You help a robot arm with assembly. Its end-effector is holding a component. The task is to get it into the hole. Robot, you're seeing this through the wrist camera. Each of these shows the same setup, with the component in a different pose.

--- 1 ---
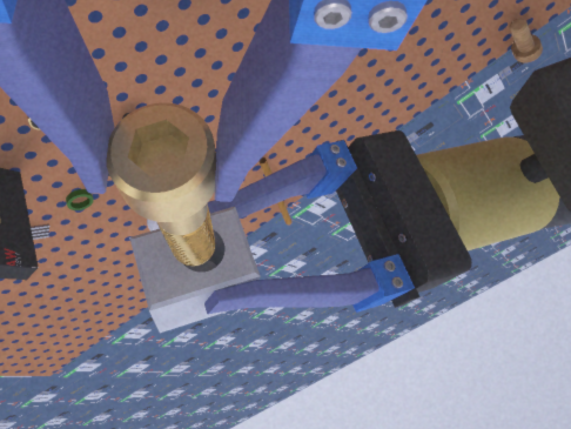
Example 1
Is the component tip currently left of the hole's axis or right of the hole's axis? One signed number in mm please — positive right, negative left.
-3.3
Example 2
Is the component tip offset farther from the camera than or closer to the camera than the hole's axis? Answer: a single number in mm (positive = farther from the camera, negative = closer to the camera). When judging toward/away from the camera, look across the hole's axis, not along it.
+0.4
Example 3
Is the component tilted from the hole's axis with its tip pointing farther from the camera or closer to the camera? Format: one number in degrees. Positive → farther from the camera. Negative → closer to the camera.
+1

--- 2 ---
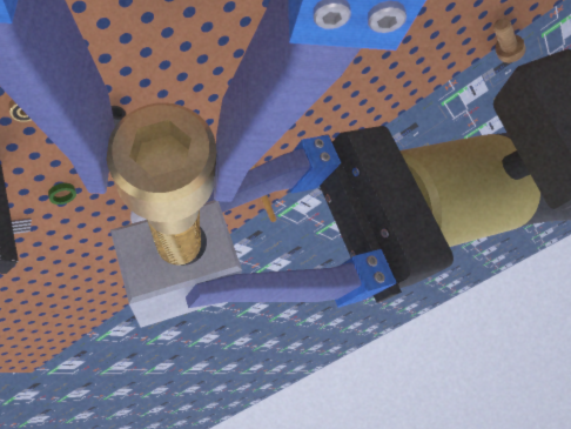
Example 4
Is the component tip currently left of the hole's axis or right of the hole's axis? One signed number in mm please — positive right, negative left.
-1.8
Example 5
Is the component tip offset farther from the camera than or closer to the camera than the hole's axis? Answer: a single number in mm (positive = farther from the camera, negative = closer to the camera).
-1.1
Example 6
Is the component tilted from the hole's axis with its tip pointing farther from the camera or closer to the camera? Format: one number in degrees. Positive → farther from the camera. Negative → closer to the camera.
+1

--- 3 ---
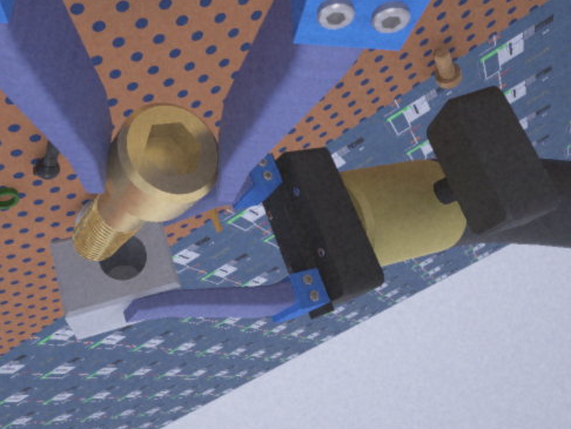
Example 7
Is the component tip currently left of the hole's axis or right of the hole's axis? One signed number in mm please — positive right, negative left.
-11.2
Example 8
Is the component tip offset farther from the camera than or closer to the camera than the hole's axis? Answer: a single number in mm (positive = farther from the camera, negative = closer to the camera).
+6.8
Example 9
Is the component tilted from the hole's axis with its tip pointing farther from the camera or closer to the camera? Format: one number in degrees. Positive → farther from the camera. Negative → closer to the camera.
+4

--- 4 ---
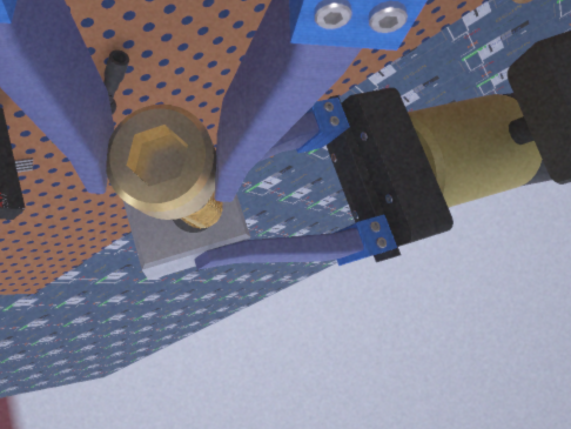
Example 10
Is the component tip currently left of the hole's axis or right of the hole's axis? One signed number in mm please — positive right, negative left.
+3.6
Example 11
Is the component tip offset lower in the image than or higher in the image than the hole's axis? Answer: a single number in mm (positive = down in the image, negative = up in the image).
-0.7
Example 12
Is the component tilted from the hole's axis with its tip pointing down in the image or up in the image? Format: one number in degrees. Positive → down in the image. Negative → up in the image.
-3

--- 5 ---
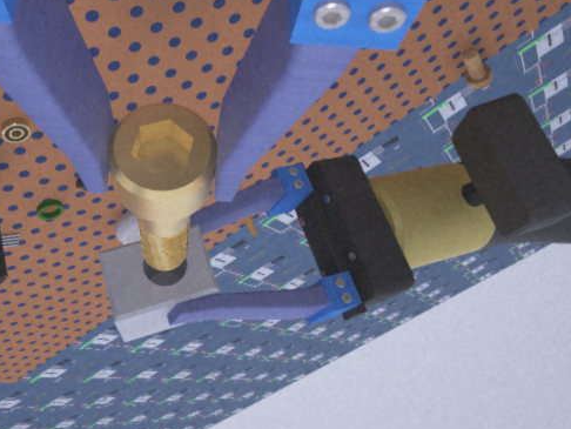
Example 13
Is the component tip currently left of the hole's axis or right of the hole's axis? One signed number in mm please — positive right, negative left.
0.0
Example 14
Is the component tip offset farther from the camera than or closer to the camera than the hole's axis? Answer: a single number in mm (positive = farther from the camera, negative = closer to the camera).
0.0
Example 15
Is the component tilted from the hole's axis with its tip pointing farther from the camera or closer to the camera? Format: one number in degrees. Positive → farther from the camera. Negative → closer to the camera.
0
